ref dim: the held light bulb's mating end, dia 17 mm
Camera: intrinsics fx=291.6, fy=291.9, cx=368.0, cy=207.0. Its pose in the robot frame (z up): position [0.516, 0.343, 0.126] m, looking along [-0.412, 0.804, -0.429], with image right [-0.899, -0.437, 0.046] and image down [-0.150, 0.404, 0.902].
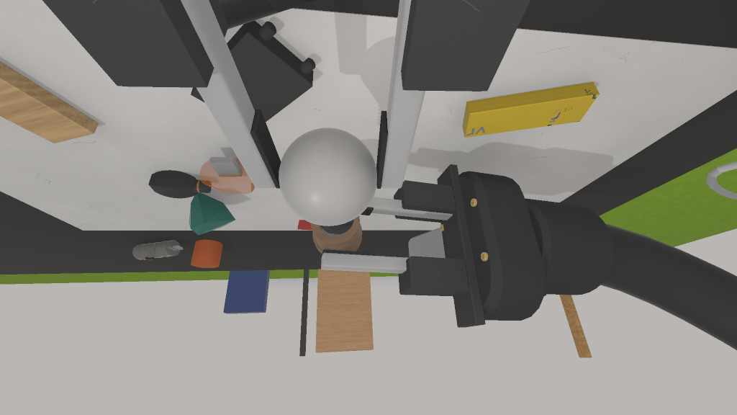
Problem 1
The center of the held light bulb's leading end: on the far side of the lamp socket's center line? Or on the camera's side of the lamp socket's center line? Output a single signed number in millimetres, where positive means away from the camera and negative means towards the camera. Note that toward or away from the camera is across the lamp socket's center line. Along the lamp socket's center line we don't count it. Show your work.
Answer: Leading end at (337, 218), lamp socket at (335, 220)
Gap along the axis ≈ 16.6 mm
Pushed straight in, it lands at (339, 231)
Its miss has a component of 12.0 px towards the camera
Scale that way ≈ 1.72 px/mm
Offset = 12.0 / 1.72 = 7.0 mm
Answer: -7.0
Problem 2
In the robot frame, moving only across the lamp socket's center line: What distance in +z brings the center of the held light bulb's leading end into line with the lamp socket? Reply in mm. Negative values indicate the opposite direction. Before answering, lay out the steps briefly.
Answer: Move right ≈ -1.0 mm, along [-0.90, -0.40, -0.16]
Move away from the camera ≈ 6.9 mm, along [0.14, 0.08, -0.99]
z: -1.0 × -0.16 + 6.9 × -0.99 = -6.7 mm
Answer: -6.7
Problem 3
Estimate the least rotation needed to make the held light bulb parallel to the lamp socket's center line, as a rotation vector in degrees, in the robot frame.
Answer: [1, 0, -1]
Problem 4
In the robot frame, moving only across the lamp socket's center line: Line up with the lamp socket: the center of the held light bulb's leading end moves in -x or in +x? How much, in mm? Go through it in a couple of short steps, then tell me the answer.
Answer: Move right ≈ -1.0 mm, along [-0.90, -0.40, -0.16]
Move away from the camera ≈ 6.9 mm, along [0.14, 0.08, -0.99]
x: -1.0 × -0.9 + 6.9 × 0.14 = 1.9 mm
Answer: +x, 1.9 mm
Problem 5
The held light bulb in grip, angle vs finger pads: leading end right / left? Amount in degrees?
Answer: 0°
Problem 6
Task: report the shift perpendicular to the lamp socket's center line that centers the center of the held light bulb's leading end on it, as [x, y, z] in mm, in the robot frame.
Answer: [1.8, 0.9, -6.7]
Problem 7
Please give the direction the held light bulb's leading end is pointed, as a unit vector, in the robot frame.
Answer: [-0.42, 0.91, 0.00]
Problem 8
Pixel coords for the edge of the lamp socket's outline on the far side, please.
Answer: (332, 205)
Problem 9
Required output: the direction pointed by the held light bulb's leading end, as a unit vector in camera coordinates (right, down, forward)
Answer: [-0.02, 0.43, 0.90]
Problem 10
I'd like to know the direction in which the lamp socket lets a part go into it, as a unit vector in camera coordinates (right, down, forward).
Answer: [-0.03, 0.44, 0.90]
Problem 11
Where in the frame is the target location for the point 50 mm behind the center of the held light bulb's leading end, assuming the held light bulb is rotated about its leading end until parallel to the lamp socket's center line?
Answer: (326, 156)
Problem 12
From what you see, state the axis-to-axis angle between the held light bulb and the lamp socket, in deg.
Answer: 1°
